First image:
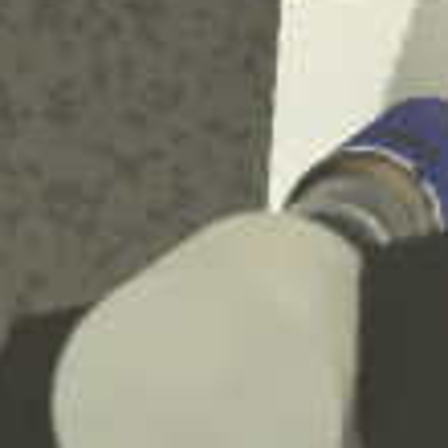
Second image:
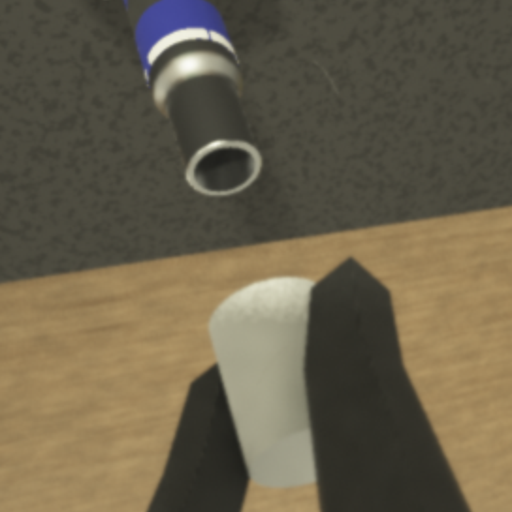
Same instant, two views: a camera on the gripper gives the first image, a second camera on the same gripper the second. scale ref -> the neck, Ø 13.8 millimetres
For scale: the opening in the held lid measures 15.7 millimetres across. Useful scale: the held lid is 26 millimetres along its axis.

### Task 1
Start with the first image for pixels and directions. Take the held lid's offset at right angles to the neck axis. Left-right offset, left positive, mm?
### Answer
-0.7 mm
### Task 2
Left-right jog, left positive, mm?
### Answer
0.7 mm
